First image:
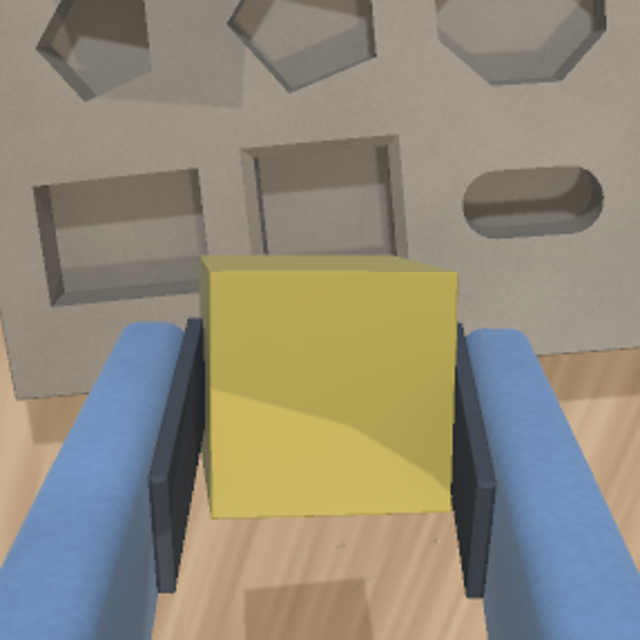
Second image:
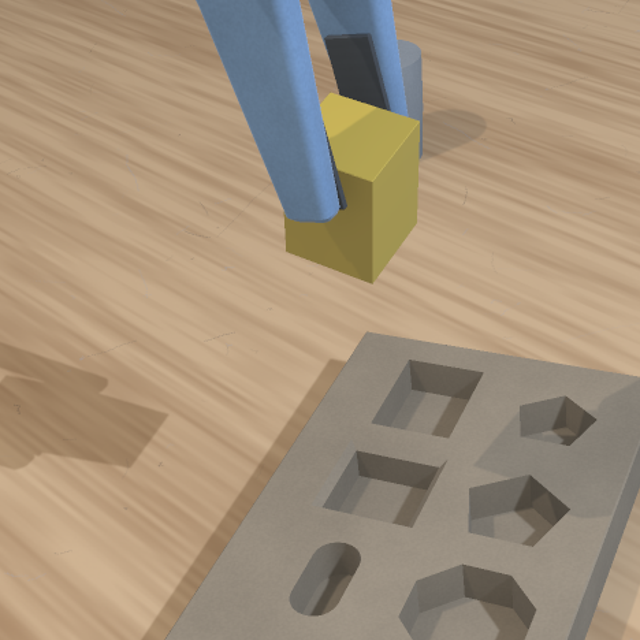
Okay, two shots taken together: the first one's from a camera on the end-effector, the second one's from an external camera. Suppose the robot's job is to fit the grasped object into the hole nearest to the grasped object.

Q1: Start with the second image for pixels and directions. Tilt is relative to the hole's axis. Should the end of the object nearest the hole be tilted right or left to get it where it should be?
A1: right
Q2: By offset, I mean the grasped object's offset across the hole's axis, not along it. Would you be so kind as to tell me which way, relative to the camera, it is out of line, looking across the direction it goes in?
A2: Away from the camera
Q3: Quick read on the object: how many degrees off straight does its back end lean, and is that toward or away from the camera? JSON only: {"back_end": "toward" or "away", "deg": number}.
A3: {"back_end": "toward", "deg": 13}
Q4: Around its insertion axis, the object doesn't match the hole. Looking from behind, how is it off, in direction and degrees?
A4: Clockwise by 7°
